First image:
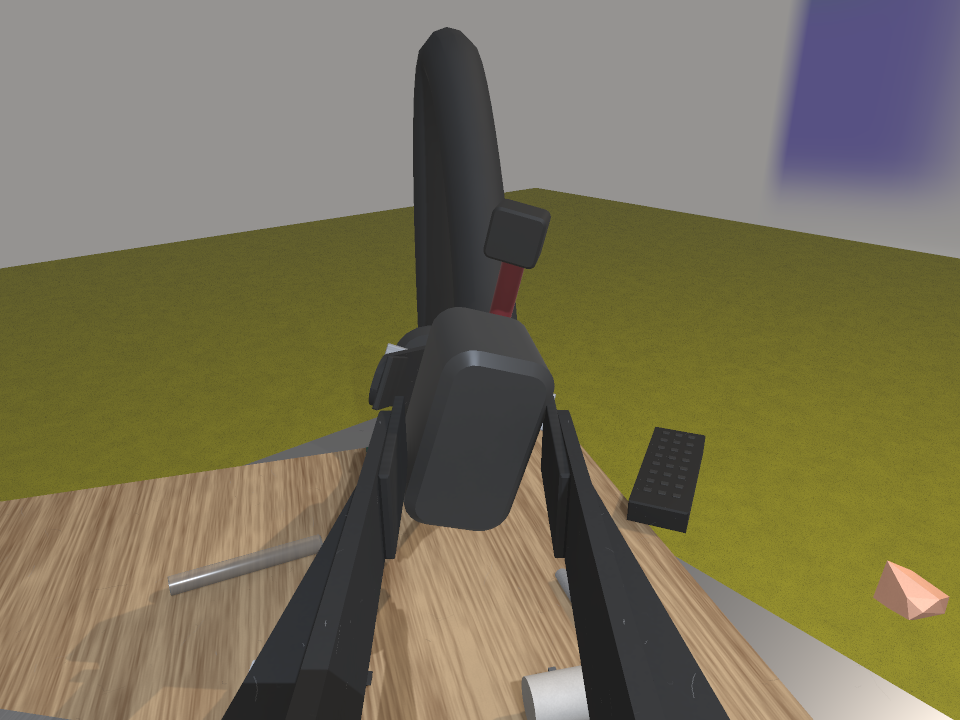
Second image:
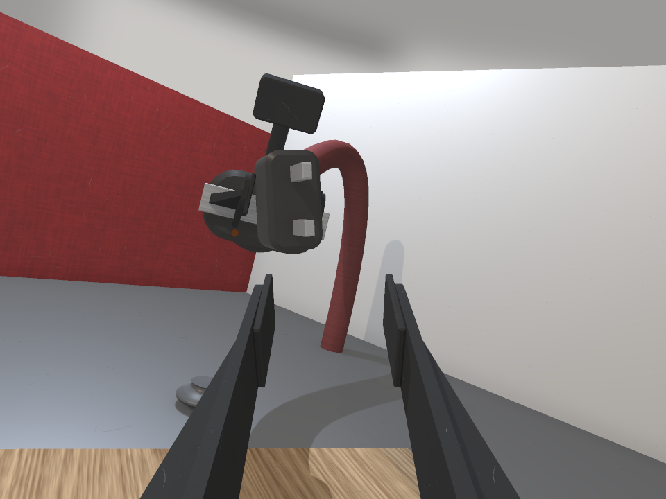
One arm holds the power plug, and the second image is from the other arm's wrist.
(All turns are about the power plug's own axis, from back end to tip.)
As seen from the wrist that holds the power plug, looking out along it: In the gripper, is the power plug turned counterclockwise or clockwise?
Clockwise
